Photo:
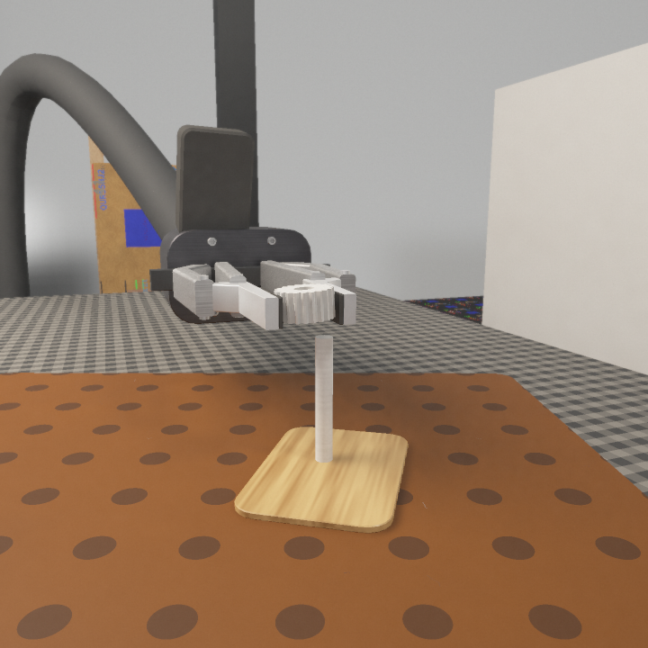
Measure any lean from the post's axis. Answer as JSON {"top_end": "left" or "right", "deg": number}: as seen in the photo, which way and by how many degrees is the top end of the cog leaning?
{"top_end": "left", "deg": 3.5}
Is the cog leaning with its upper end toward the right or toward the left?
Its upper end is leaning toward the left.
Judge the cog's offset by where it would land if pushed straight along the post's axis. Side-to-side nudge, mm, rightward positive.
7.1 mm
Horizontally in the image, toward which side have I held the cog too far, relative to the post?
The left.
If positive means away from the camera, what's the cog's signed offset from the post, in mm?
-7.8 mm
